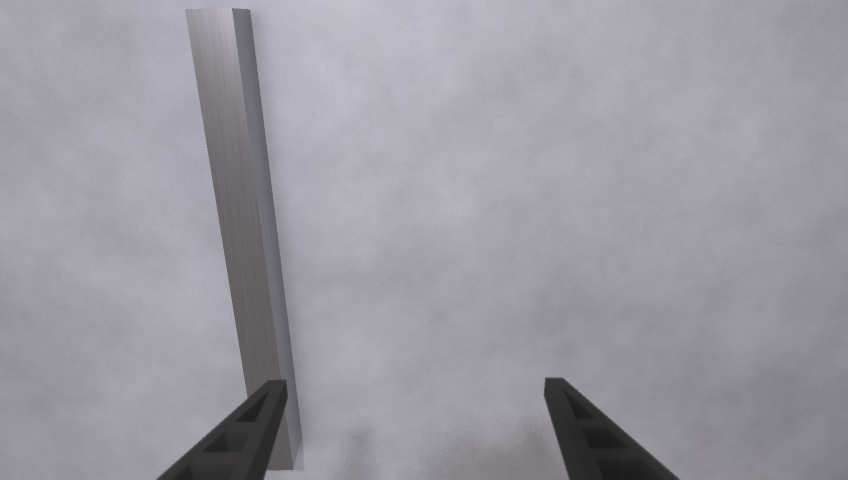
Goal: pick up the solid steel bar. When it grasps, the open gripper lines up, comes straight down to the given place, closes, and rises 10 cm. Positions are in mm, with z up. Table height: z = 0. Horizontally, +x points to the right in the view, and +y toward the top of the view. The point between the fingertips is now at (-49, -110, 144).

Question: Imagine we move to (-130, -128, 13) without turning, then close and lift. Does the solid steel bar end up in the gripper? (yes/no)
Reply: yes
